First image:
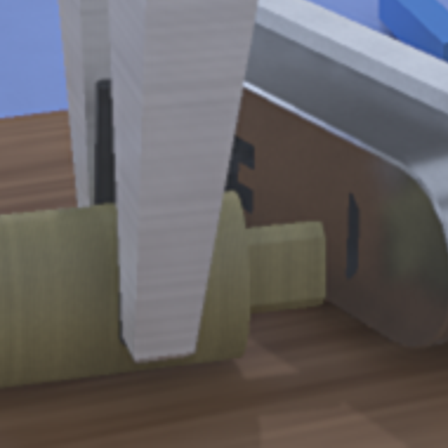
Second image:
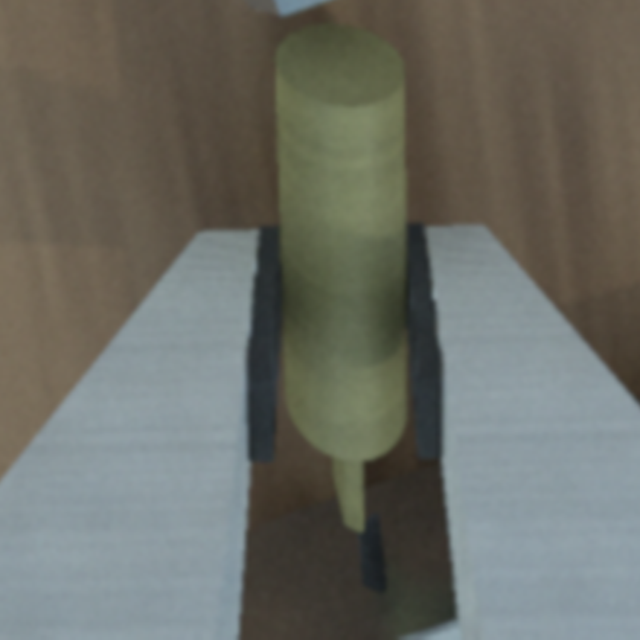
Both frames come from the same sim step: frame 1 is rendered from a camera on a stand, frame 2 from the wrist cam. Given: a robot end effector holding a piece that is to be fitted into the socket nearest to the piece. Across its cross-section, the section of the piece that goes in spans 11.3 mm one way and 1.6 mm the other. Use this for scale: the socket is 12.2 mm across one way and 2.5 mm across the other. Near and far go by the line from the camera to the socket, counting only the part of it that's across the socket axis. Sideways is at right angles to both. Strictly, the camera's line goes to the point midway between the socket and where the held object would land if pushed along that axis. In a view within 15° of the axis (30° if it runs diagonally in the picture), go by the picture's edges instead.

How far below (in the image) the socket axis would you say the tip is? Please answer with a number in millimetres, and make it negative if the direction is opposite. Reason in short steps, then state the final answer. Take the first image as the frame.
Tip at (323, 264), socket at (353, 238)
Gap along the axis ≈ 5.4 mm
Pushed straight in, it lands at (355, 255)
Its miss has a component of 17.7 px down in the image
Scale that way ≈ 7.84 px/mm
Offset = 17.7 / 7.84 = 2.3 mm
Answer: 2.3
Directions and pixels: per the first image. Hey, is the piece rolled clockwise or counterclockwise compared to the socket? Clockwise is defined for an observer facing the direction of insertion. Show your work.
Across its tip, its midline runs from (322, 225) to (323, 303)
Matched to the socket, that would run from (324, 227) to (322, 302)
So it's rolled about 6° counterclockwise
Answer: counterclockwise
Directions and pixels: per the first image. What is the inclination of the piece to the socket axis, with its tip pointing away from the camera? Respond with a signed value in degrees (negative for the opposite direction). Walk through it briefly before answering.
If it were straight, the piece would be seen about 56° from end-on
It's seen about 72° from end-on
Its back end leans 72 - 56 = 16° away from the camera, so its tip points toward the camera
Answer: -16
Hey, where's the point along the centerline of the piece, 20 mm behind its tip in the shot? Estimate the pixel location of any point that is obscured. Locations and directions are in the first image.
(175, 281)
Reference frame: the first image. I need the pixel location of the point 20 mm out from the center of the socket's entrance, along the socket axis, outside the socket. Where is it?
(228, 272)
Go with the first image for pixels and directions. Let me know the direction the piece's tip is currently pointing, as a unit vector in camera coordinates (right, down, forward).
[0.96, -0.04, 0.27]
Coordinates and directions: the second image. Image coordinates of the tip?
(346, 499)
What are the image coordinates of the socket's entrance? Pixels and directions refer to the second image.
(371, 553)
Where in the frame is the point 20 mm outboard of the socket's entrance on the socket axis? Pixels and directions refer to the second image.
(306, 390)
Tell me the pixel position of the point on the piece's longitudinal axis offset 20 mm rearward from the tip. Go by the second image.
(343, 322)
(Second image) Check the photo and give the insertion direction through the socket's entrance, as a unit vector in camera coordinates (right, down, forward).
[0.32, 0.90, 0.30]
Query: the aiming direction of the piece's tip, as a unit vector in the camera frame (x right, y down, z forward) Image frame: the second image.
[0.01, 0.96, 0.29]
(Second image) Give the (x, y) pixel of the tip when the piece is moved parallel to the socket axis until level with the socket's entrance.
(363, 541)
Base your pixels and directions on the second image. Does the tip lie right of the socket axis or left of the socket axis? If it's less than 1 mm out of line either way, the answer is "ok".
ok
